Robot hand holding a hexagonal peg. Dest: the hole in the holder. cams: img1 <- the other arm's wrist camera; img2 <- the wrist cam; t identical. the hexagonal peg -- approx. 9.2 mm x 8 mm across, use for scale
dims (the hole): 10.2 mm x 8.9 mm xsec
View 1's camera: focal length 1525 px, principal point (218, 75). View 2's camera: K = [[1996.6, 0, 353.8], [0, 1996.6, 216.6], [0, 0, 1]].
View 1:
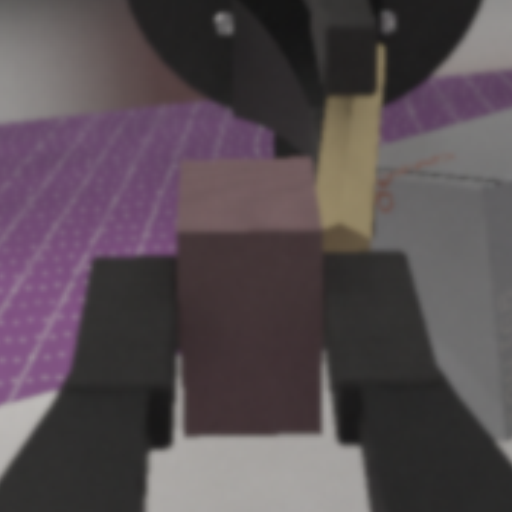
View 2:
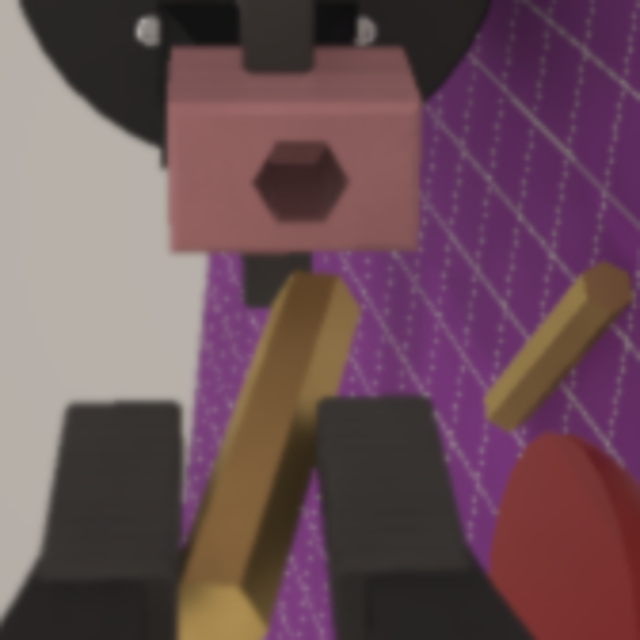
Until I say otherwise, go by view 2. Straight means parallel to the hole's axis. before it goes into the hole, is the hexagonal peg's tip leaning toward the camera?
yes
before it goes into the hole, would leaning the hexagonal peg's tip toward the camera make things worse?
yes
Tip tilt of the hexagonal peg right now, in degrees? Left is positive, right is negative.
-13°
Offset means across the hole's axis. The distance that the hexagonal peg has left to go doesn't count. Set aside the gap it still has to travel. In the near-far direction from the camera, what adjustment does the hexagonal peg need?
Move it nearer the camera.
